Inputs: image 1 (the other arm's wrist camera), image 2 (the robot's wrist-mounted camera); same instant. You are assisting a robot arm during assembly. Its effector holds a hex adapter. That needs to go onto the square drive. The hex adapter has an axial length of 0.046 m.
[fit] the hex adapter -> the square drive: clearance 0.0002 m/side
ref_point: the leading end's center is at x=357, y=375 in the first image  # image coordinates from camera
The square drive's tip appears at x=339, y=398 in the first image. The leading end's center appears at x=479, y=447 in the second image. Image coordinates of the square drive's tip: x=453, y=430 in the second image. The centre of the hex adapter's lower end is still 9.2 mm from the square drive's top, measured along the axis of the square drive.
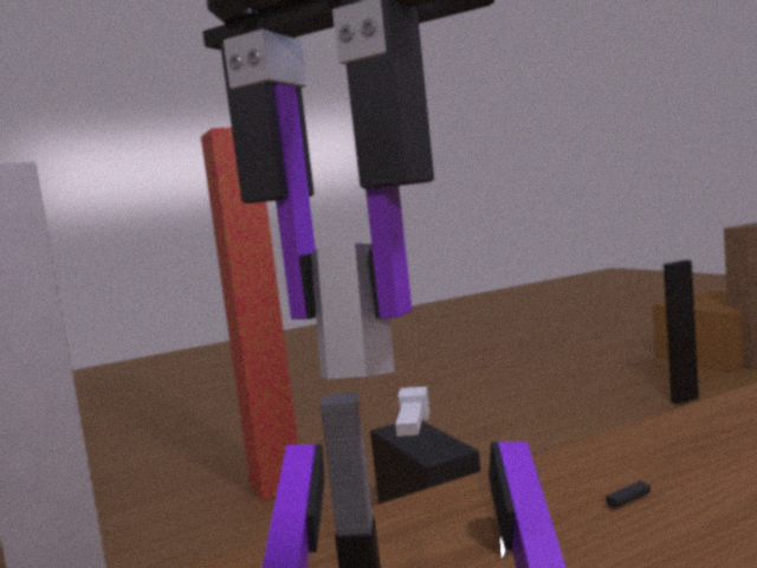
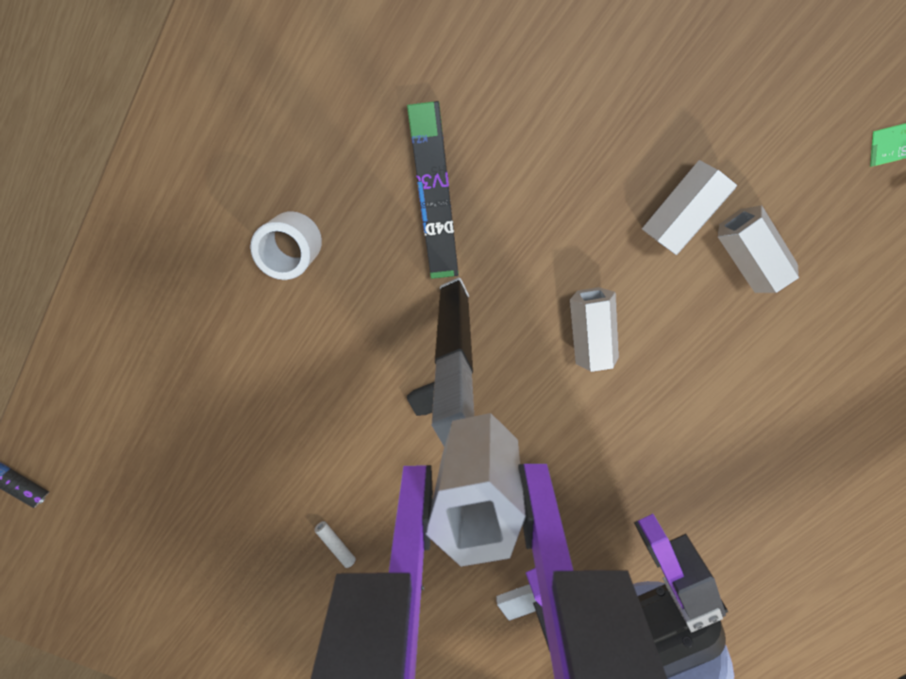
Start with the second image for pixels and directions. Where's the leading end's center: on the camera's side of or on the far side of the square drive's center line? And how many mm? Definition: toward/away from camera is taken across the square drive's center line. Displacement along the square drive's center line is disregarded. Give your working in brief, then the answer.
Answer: The second image: leading end at x=479, y=447, square drive at x=453, y=430
The first image: leading end at x=357, y=375, square drive at x=339, y=398
Let g be the gap along the axis, d the offset away from the second image's camera, and s the offset to the right in the second image
s ≈ 9.1 mm
In the second image it looks 5.6 mm out along the axis: 0.58 g + 0.81 d - 0.03 s = 5.6
In the first image it looks 7.2 mm out along the axis: 0.96 g - 0.24 d - 0.15 s = 7.2
Solving: g = 9.1 mm, d = 0.7 mm
Answer: 0.7 mm to the far side

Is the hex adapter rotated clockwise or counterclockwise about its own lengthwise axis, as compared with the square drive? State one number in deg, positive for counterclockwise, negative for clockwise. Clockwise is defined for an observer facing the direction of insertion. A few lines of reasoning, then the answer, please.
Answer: Across its leading end, its midline runs from x=444, y=454 to x=515, y=439
Matched to the square drive, that would run from x=446, y=459 to x=513, y=434
So it's rolled about 10° clockwise
Answer: -10

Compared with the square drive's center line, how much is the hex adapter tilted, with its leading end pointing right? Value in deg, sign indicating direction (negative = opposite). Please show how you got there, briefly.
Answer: Leading end at x=479, y=447
30 mm back along its center line: x=476, y=493
If it were straight, that would be at x=483, y=508
The difference has a component of 6.7 px left
At about 3.34 px/mm, that's 6.7 / 3.34 = 2.0 mm
Its tail end leans asin(2.0 / 30) = 4° that way, so its leading end points right
Answer: 4

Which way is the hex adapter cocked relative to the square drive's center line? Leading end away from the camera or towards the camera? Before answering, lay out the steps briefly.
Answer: If it were straight, the hex adapter would be seen about 37° from end-on
It's seen about 27° from end-on
Its tail end leans 37 - 27 = 10° towards the camera, so its leading end points away from the camera
Answer: away
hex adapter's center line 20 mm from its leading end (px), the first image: x=352, y=319
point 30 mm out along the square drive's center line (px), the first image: x=329, y=318
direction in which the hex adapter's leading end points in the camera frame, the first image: [0.09, 0.99, -0.07]
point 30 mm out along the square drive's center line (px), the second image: x=453, y=486
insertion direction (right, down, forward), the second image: [0.00, -0.43, 0.90]
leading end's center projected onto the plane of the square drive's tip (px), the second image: x=478, y=431
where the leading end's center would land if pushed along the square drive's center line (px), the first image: x=360, y=400
